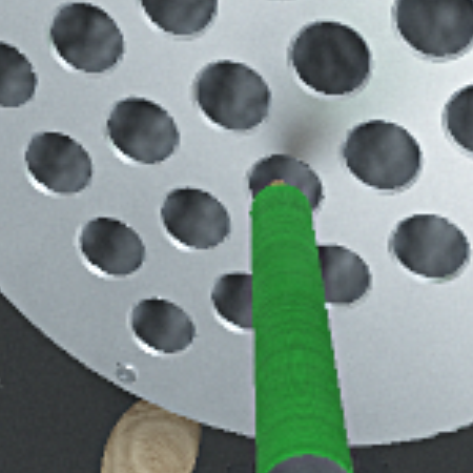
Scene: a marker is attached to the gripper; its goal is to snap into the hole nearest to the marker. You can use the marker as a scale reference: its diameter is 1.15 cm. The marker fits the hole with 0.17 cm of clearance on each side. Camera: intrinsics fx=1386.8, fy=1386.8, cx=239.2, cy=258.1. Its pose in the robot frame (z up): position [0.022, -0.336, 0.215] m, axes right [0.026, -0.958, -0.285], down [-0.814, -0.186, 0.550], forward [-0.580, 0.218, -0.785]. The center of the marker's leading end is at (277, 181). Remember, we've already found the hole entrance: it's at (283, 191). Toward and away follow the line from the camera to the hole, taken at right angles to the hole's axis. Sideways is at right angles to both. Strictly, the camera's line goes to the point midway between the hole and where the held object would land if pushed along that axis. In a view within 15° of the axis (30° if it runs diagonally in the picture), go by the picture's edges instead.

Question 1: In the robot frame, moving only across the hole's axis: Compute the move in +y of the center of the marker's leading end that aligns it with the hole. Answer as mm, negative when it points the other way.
-1.2
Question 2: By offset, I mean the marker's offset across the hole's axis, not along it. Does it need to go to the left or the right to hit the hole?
right
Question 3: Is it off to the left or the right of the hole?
left
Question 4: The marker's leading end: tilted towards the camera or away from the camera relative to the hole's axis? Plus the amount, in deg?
20° away
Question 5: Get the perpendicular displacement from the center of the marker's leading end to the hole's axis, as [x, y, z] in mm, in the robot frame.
[-2.2, -1.2, 0.0]
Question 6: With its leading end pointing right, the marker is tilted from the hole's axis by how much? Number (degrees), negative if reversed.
-9
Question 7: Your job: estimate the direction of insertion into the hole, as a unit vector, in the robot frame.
[0.00, 0.00, -1.00]
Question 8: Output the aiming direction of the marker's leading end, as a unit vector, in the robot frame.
[-0.26, 0.27, -0.93]
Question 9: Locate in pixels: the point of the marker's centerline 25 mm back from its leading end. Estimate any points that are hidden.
(281, 222)
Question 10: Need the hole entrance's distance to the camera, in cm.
27.9 cm
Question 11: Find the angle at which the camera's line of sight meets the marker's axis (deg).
17
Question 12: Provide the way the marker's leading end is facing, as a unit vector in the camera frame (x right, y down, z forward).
[0.00, -0.35, 0.94]
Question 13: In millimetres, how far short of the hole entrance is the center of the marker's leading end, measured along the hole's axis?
0.4 mm
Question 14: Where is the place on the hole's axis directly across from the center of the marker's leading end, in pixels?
(283, 191)
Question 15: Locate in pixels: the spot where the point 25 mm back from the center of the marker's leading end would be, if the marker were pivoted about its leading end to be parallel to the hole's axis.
(242, 249)
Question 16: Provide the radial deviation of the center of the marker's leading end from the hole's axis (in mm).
2.6
